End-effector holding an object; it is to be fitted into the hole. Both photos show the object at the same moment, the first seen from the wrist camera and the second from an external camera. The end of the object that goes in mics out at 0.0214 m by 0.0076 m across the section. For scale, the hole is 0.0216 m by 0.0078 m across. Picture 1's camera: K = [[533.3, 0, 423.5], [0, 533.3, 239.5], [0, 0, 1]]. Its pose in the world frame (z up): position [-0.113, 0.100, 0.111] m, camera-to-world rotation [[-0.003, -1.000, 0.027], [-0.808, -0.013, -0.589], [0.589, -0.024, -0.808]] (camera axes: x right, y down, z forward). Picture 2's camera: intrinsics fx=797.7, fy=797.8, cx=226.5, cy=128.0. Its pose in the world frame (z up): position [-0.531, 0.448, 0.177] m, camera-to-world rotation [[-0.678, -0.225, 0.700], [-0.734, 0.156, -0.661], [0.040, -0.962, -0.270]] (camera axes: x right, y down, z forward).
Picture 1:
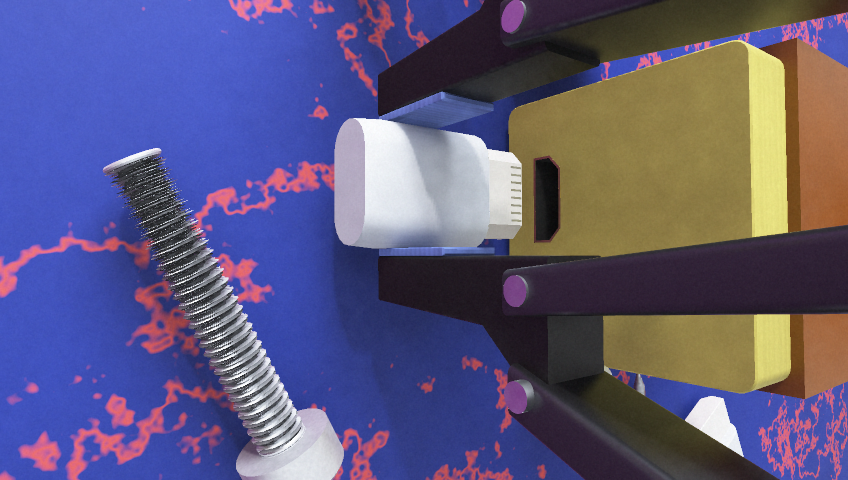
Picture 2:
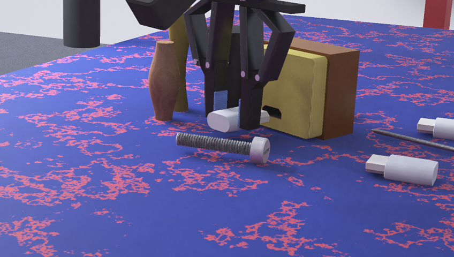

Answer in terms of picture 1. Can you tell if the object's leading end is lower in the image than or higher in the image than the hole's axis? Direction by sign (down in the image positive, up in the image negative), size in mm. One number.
0.0
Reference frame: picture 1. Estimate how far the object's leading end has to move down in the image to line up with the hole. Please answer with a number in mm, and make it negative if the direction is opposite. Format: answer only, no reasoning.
0.0
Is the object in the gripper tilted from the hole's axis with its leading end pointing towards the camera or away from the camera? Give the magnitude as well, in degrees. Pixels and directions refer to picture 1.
0°
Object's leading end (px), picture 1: (511,196)
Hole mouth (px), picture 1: (546,199)
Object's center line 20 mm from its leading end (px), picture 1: (449,190)
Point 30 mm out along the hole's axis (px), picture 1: (459,191)
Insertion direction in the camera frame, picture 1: [0.81, 0.01, 0.59]
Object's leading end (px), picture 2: (260,113)
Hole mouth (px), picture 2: (271,111)
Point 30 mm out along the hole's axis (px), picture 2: (245,116)
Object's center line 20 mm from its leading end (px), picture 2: (242,117)
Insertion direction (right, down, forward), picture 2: [0.73, -0.16, 0.66]
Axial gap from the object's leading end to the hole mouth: 13.1 mm
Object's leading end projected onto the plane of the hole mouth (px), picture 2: (271,111)
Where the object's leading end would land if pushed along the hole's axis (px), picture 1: (546,199)
